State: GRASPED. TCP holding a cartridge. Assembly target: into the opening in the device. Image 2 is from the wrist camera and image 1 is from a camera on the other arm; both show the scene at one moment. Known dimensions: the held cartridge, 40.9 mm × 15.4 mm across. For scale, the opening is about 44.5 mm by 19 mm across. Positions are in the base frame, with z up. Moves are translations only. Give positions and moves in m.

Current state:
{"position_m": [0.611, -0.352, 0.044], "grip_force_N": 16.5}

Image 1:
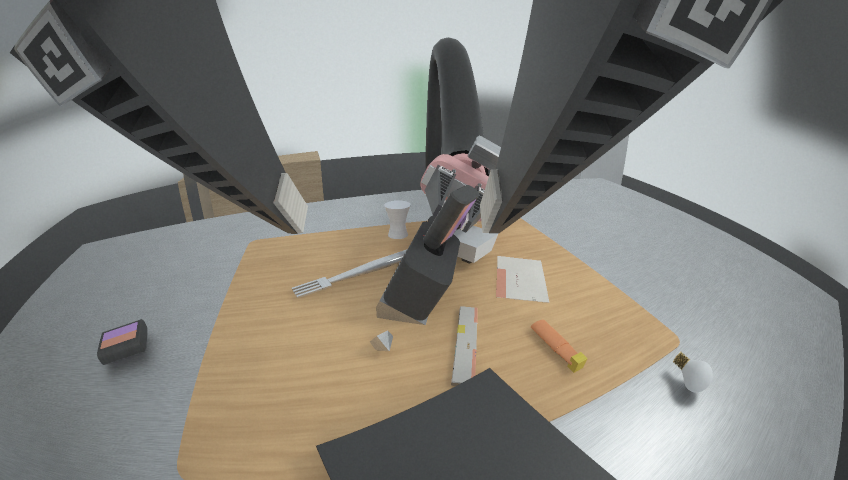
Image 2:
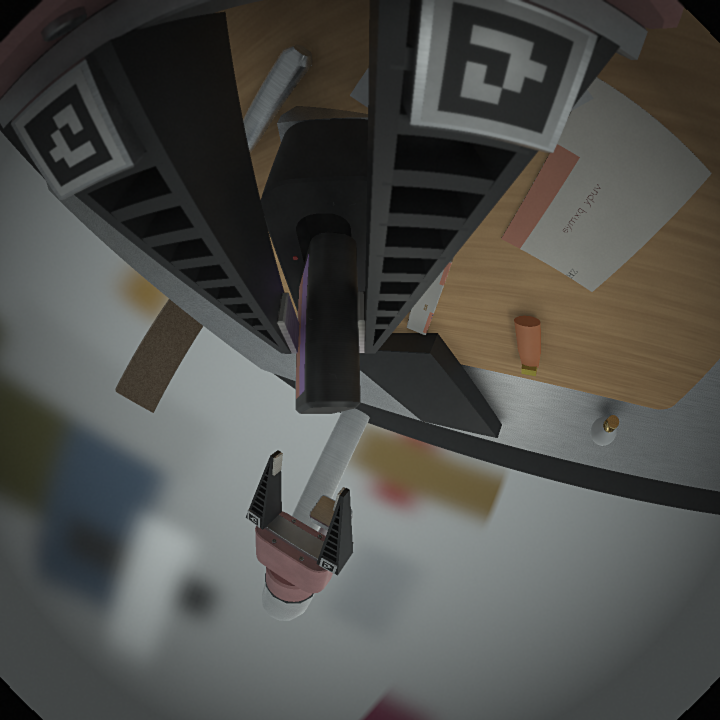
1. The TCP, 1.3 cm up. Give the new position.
[0.611, -0.352, 0.057]
